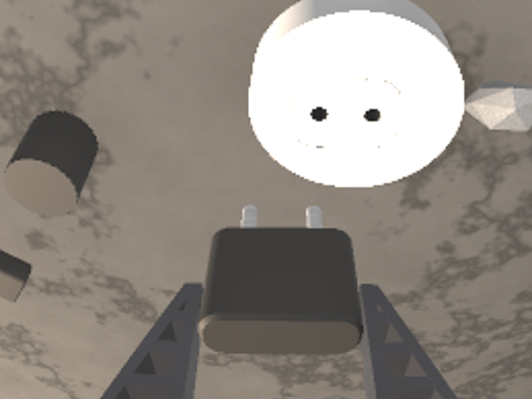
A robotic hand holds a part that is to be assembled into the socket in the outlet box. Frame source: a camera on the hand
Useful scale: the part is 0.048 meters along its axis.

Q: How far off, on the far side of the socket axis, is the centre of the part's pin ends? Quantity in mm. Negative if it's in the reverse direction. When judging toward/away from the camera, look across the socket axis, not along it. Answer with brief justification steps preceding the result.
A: Tip at (281, 209), socket at (346, 114)
Gap along the axis ≈ 43.4 mm
Pushed straight in, it lands at (286, 121)
Its miss has a component of 6.0 px away from the camera
Scale that way ≈ 2.22 px/mm
Offset = 6.0 / 2.22 = 2.7 mm
Final answer: 2.7

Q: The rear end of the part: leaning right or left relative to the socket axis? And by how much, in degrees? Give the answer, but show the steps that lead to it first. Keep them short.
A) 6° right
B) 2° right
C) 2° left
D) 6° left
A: Tip at (281, 209)
30 mm back along its center line: (281, 282)
If it were straight, that would be at (277, 293)
The difference has a component of 5.0 px right
At about 3.84 px/mm, that's 5.0 / 3.84 = 1.3 mm
Its rear end leans asin(1.3 / 30) = 2° that way, so its tip points left
Final answer: B

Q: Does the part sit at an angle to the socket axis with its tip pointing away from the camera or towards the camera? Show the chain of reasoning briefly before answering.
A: If it were straight, the part would be seen about 47° from end-on
It's seen about 38° from end-on
Its rear end leans 47 - 38 = 9° towards the camera, so its tip points away from the camera
Final answer: Away
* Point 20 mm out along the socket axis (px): (349, 151)
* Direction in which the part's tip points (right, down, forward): [0.00, -0.67, 0.74]
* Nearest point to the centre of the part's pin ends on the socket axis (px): (352, 203)
